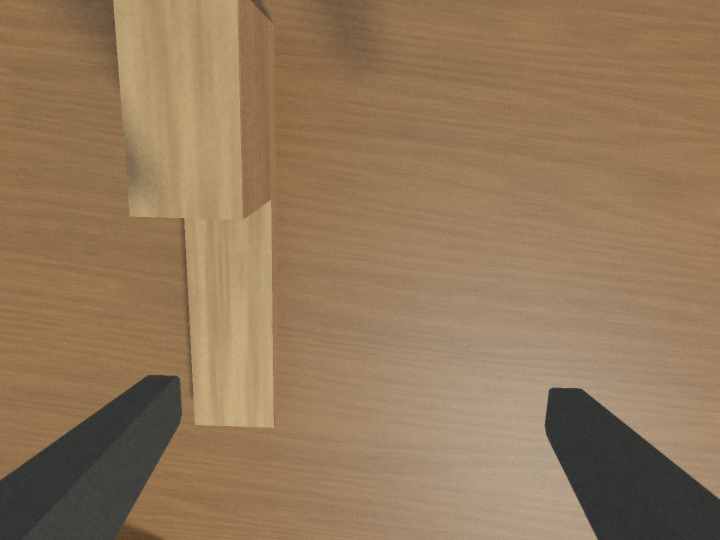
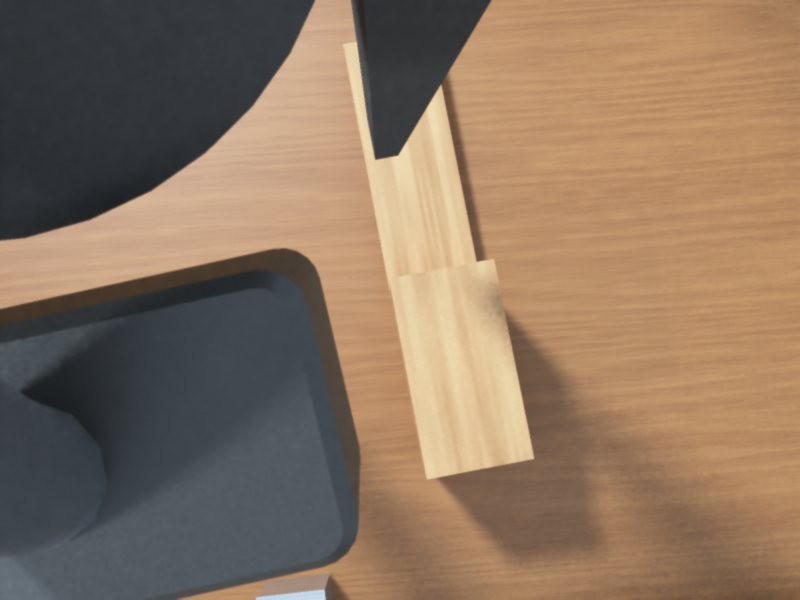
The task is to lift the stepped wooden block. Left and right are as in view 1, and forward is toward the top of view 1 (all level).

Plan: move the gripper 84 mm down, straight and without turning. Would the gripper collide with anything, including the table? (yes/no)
no

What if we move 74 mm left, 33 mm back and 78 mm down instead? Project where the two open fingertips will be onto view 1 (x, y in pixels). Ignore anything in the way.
(60, 376) and (273, 383)

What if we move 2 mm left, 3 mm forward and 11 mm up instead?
(153, 407) and (556, 420)
